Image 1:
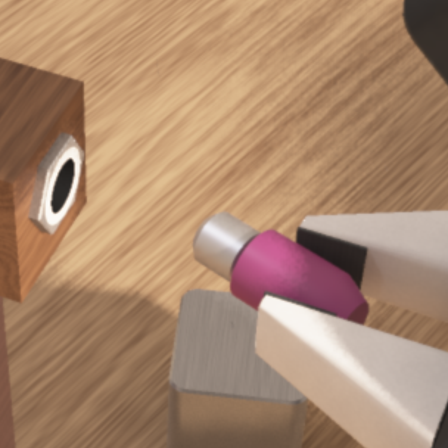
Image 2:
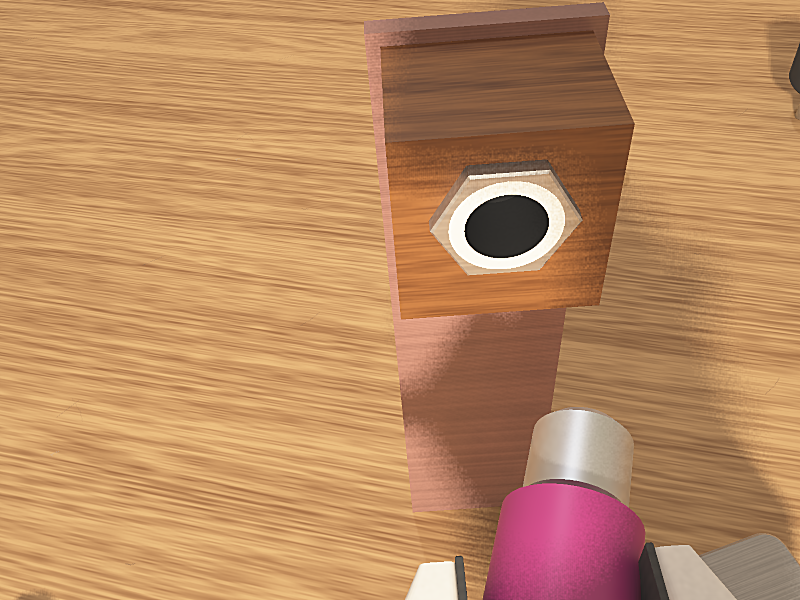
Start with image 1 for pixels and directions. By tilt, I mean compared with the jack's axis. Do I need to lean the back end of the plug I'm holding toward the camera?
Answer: No.
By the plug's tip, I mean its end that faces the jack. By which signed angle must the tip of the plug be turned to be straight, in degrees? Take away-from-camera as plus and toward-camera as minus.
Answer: -13°
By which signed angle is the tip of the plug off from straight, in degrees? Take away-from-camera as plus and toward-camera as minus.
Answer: +13°
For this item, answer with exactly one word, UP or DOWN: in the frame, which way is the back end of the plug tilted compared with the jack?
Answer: DOWN
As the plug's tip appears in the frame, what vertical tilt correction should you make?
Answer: Tip tilted down
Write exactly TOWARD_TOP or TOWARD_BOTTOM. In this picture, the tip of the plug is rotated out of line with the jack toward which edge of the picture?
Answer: TOWARD_TOP
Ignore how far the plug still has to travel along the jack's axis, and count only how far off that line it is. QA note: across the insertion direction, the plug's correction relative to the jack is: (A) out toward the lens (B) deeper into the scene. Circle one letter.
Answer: A
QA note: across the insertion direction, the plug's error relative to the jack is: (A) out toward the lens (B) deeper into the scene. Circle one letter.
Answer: B
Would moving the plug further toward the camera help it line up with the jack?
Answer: Yes
